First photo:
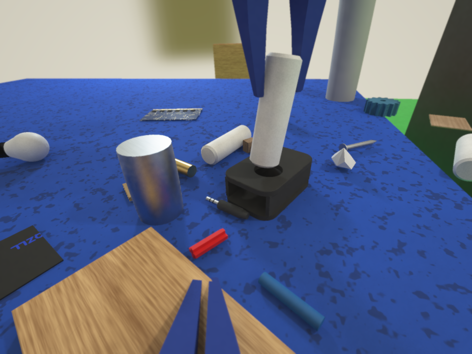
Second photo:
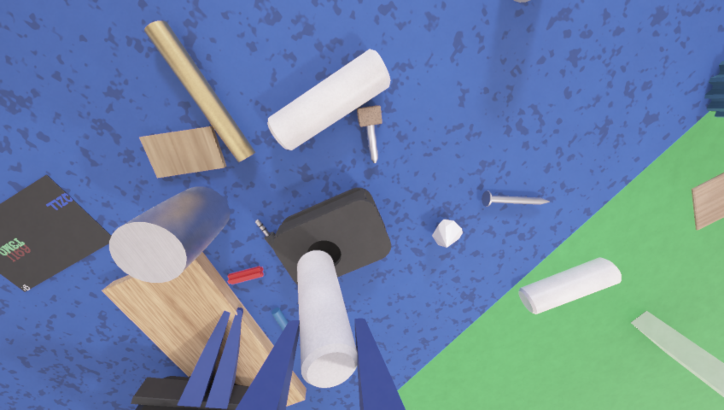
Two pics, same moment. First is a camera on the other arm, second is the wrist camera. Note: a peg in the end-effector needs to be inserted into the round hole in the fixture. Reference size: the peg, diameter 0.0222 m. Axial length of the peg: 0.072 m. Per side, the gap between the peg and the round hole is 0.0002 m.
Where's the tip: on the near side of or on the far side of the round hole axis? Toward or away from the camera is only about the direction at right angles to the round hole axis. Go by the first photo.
Near side
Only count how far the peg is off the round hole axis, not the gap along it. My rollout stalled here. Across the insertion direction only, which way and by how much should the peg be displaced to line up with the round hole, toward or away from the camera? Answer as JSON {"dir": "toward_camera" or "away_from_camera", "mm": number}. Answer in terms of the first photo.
{"dir": "away_from_camera", "mm": 4}
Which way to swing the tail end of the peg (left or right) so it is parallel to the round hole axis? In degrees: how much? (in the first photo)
Left, 8 degrees
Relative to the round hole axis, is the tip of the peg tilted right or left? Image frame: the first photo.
Left
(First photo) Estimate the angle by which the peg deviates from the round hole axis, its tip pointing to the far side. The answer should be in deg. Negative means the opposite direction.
-6
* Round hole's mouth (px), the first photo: [268, 169]
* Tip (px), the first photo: [263, 162]
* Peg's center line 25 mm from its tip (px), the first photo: [270, 130]
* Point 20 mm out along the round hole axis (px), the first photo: [269, 145]
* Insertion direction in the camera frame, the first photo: [0.03, 0.85, 0.53]
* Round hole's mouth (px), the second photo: [324, 255]
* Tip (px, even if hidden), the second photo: [315, 264]
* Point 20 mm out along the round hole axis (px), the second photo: [322, 274]
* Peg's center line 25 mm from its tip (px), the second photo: [319, 290]
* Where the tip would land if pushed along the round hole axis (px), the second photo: [316, 257]
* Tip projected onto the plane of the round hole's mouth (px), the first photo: [263, 171]
